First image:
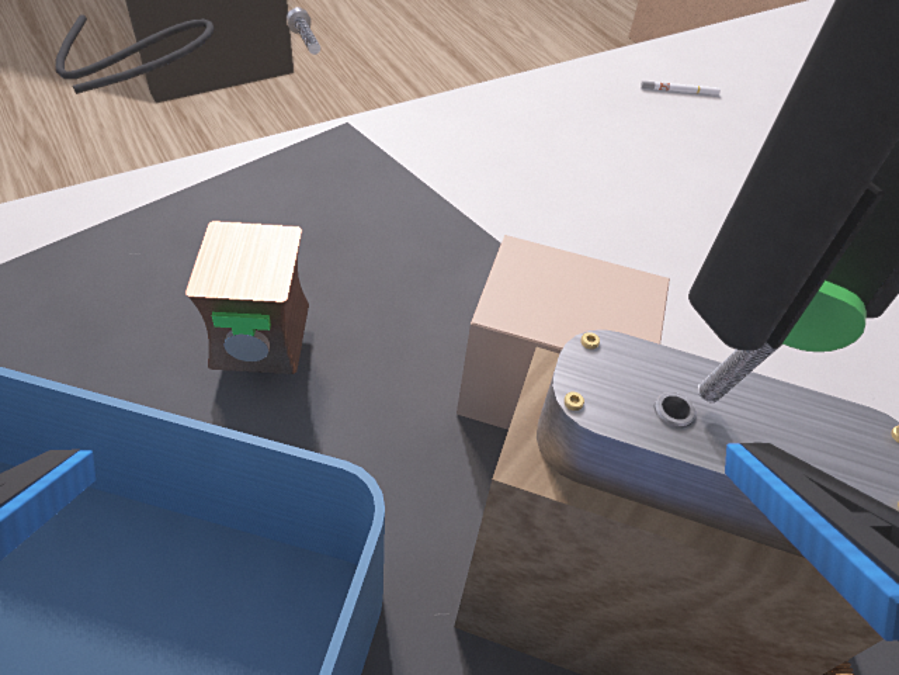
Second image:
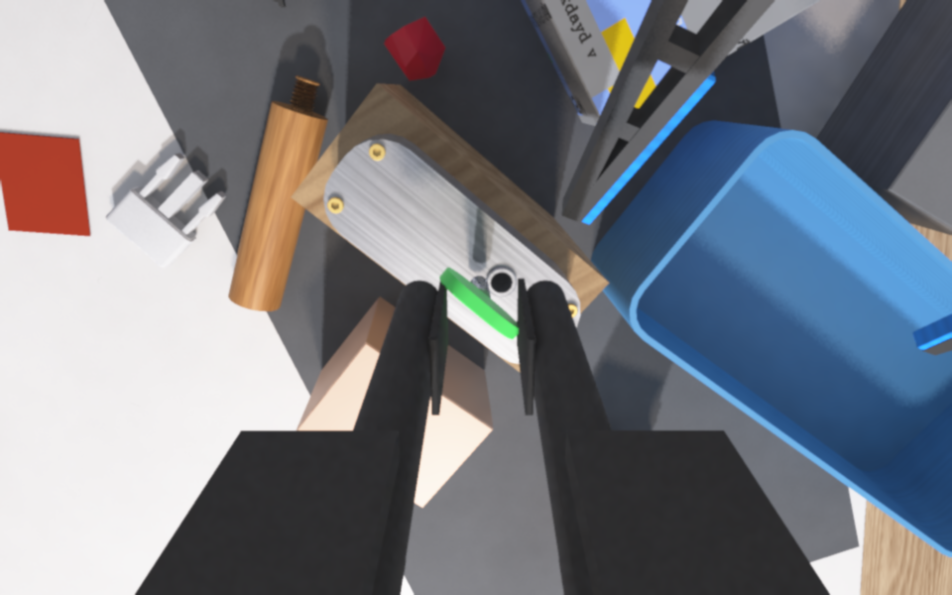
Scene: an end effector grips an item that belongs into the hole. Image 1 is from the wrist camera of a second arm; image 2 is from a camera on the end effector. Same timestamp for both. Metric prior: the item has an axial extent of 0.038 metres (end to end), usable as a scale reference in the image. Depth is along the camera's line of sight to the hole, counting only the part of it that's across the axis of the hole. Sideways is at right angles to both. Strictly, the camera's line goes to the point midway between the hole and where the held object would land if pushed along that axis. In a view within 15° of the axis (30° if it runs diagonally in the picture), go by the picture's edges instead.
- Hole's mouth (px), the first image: [676, 407]
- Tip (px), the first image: [708, 392]
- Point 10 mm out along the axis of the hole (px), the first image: [693, 378]
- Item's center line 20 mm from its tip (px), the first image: [763, 342]
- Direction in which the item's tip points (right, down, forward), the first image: [-0.19, 0.51, 0.84]
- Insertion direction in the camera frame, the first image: [-0.08, 0.64, 0.77]
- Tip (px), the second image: [478, 284]
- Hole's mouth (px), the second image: [501, 282]
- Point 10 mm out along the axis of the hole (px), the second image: [505, 294]
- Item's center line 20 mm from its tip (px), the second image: [479, 296]
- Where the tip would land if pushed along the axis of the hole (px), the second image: [478, 281]
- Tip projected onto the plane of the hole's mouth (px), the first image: [702, 401]

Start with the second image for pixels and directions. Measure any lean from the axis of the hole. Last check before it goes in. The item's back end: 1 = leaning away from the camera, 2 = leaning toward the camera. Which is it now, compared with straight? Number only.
2

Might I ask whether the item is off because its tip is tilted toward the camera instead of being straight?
No

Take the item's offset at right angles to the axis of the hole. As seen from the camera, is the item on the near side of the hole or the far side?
near

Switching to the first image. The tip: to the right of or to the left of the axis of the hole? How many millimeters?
3.9 mm right

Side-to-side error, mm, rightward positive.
3.9 mm
